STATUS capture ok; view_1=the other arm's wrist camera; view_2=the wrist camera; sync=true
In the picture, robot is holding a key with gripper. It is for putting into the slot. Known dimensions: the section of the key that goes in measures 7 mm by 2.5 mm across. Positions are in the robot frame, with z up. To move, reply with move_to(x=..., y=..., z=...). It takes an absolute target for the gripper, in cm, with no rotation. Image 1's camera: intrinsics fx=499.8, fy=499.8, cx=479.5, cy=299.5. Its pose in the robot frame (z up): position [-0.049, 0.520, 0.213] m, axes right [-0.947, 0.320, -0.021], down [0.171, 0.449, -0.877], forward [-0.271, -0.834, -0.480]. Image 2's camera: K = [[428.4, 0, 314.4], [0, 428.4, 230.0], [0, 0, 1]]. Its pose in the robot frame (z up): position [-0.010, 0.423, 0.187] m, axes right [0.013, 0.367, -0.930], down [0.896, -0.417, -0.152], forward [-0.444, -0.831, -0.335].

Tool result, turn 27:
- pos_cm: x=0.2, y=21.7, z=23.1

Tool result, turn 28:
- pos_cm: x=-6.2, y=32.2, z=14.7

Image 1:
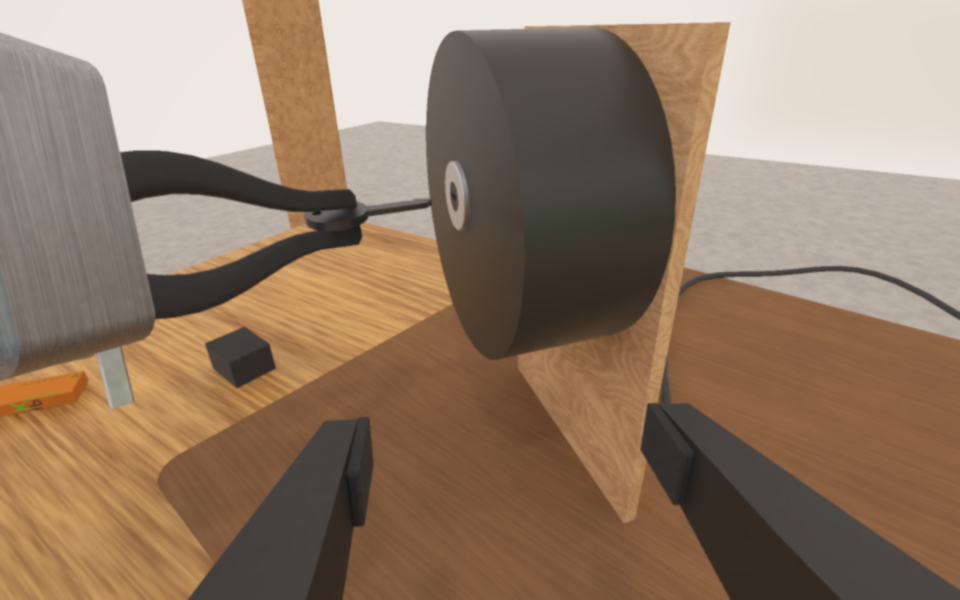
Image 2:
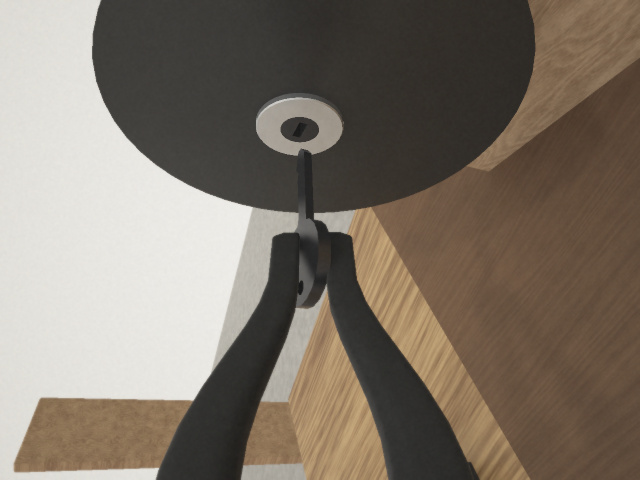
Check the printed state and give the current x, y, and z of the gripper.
x=-6.2, y=32.2, z=14.7
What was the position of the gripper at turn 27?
x=0.2, y=21.7, z=23.1
